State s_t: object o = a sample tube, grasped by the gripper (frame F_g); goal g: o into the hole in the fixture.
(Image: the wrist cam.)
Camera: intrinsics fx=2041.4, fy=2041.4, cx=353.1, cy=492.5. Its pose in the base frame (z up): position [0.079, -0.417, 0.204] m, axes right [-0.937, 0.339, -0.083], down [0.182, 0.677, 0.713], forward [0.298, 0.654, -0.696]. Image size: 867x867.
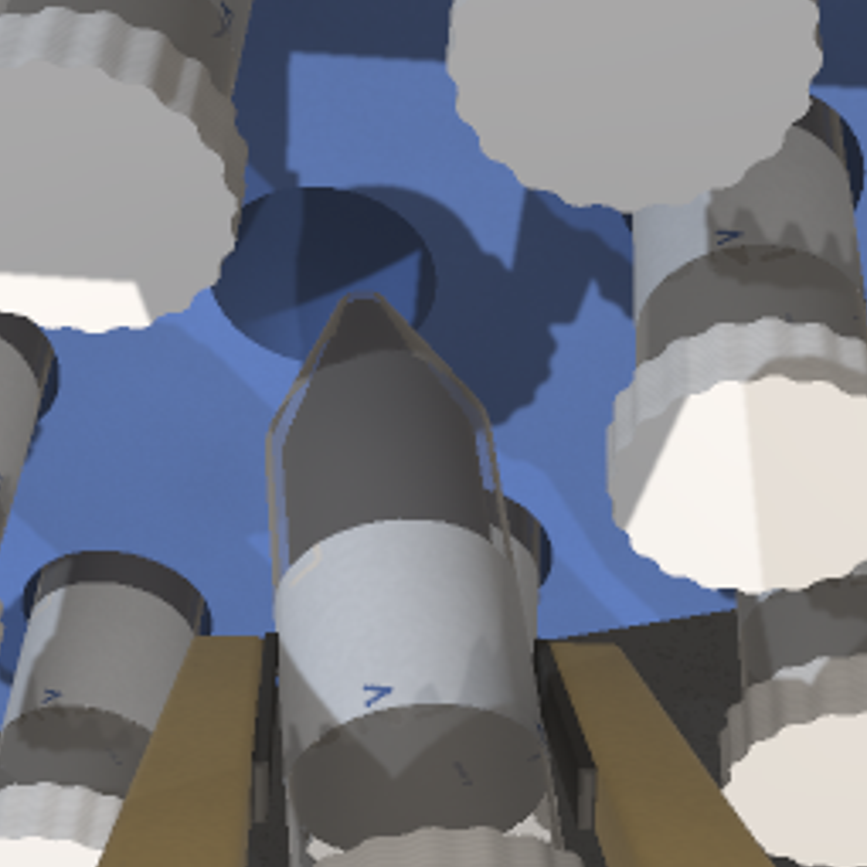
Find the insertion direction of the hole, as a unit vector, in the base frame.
[0.00, 0.00, -1.00]
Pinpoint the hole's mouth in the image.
(321, 278)
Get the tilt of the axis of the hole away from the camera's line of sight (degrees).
40
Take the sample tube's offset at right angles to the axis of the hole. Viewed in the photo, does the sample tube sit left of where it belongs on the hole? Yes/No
No
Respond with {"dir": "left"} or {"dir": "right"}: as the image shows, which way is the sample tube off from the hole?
{"dir": "right"}
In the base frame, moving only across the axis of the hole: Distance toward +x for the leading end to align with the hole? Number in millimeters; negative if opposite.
+7.5
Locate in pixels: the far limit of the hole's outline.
(311, 362)
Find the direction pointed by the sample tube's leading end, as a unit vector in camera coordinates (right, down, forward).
[-0.07, -0.72, 0.69]
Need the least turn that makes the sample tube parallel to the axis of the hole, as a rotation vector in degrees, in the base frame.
[4, 8, 0]
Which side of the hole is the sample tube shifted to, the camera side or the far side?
The camera side, 7.9 mm.
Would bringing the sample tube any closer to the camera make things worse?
Yes
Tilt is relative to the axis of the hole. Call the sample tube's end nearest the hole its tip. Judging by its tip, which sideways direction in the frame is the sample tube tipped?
Left
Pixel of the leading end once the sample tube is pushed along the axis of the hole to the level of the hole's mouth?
(372, 224)
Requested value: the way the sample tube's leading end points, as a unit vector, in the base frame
[0.14, -0.07, -0.99]
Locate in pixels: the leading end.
(362, 310)
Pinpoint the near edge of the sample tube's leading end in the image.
(365, 289)
